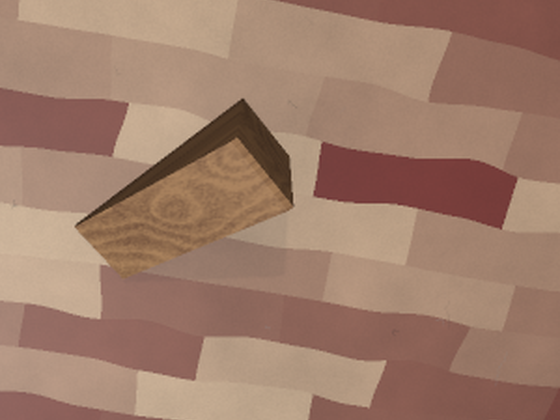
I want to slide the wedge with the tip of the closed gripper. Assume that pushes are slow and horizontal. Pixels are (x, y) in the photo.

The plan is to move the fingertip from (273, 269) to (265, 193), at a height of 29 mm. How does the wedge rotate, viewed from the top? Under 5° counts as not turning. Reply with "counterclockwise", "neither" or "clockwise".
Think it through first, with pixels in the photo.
In the photo, it goes mostly up.
The center of mass is at (201, 188). Projected to the push's height, it's at (197, 204).
The push's line passes right of the center of mass.
Pushing up, right of the center of mass, turns it counterclockwise.
Answer: counterclockwise
